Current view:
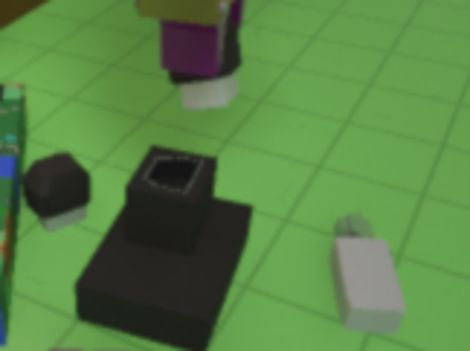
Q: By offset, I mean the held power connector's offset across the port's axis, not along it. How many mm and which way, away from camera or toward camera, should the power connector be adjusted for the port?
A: 6.9 mm toward the camera.
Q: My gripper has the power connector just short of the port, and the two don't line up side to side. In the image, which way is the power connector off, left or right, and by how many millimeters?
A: Right, 10.4 mm
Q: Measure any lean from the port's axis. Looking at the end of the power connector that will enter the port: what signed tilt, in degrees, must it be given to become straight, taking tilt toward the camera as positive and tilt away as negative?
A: -17°
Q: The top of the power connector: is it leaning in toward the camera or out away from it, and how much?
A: Out away from the camera, 17 degrees
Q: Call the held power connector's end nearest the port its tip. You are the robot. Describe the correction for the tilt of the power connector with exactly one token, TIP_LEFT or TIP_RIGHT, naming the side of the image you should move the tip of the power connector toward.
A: TIP_LEFT
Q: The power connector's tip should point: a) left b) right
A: a
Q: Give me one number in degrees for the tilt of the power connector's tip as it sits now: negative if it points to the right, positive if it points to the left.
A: -13°
